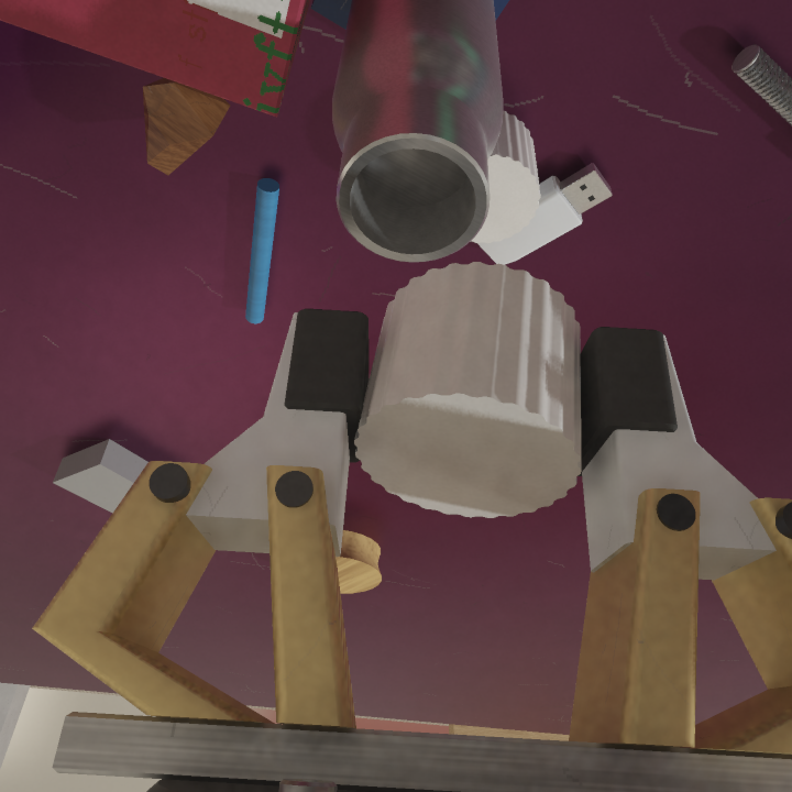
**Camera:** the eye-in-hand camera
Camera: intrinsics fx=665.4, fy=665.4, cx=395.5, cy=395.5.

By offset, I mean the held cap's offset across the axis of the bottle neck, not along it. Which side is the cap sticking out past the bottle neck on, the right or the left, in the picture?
right

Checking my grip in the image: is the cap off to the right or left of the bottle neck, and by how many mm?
Right, 10.7 mm

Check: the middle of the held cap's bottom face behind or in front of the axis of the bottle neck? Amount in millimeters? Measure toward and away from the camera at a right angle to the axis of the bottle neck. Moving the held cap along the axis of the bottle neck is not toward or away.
behind, 13.3 mm

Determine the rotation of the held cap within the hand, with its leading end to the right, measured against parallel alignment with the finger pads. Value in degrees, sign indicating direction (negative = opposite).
7
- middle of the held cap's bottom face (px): [479, 337]
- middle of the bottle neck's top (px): [412, 205]
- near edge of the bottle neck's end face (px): [409, 138]
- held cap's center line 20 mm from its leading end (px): [467, 440]
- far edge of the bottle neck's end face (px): [415, 261]
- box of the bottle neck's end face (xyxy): [339, 138, 486, 261]
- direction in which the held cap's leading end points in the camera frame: [0.16, -0.78, 0.60]
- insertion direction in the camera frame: [0.05, -0.80, 0.60]
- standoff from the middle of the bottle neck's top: 16.4 mm
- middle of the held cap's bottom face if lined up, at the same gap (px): [409, 275]
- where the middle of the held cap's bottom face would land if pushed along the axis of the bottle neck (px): [476, 267]
